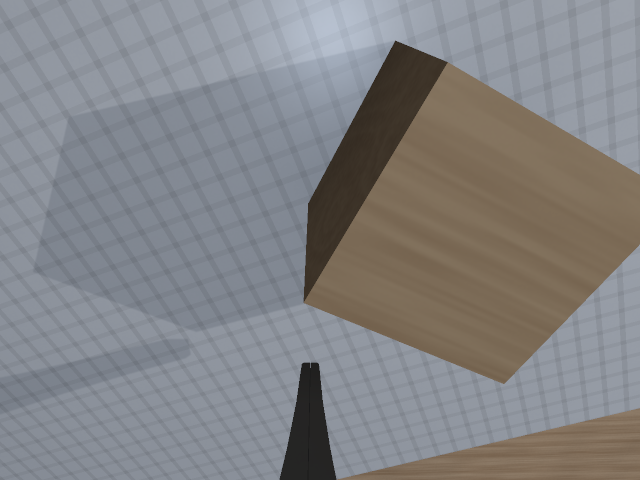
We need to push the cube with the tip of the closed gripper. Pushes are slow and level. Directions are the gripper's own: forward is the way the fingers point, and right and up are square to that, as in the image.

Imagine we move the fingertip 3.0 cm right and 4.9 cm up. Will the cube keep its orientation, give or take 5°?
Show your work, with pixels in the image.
The push goes from [310, 371] to [419, 239].
In the image, it goes mostly up.
The center of mass is at [446, 202].
The push's line passes through the center of mass.
Pushing up, through the center of mass, slides it with almost no turn.
Answer: Yes
